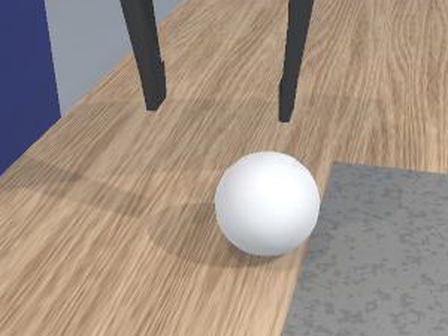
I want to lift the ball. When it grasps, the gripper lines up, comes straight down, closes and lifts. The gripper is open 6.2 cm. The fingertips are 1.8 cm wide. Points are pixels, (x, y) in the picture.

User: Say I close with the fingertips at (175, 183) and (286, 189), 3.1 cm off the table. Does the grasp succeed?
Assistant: No.
